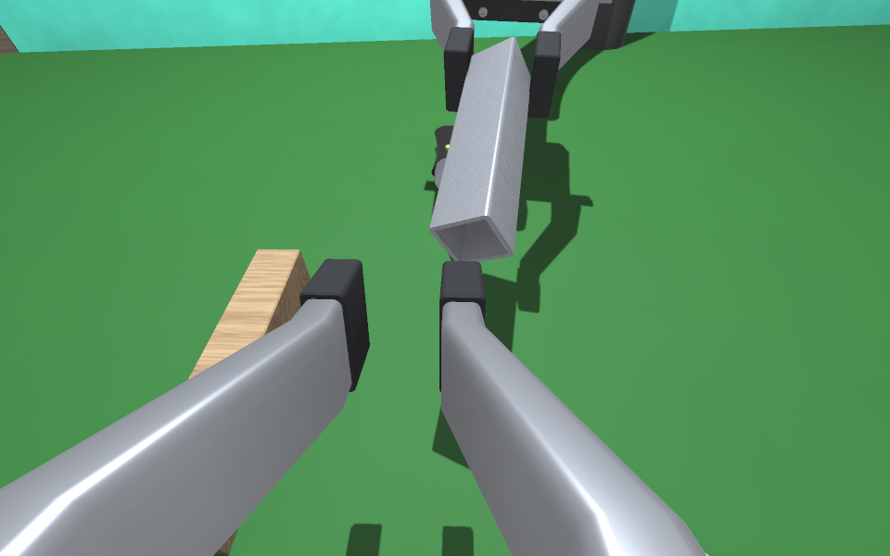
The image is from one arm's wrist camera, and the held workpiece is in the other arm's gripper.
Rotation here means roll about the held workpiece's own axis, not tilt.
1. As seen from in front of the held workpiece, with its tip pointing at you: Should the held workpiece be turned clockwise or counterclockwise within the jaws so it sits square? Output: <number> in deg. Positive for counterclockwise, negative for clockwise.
-28
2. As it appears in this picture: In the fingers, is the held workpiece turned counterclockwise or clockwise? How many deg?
Counterclockwise, 28°
